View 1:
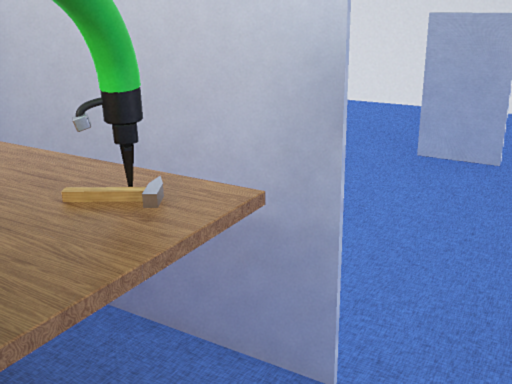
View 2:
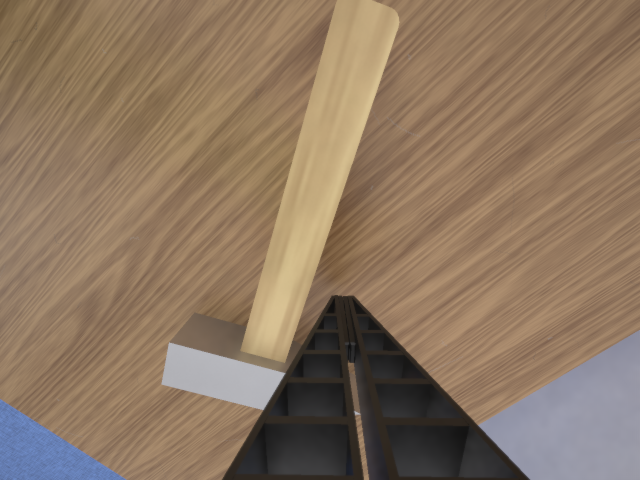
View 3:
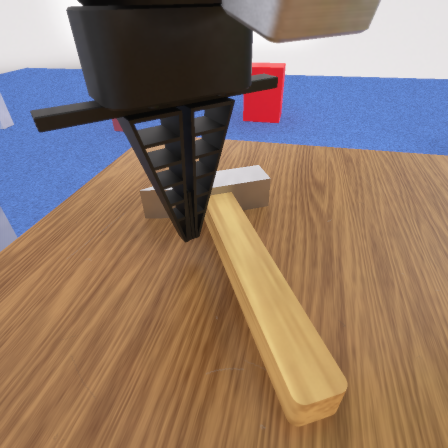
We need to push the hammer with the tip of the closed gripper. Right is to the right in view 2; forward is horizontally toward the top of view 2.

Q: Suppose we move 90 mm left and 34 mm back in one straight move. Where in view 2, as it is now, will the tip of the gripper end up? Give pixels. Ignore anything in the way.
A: [170, 358]

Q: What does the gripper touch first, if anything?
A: The hammer
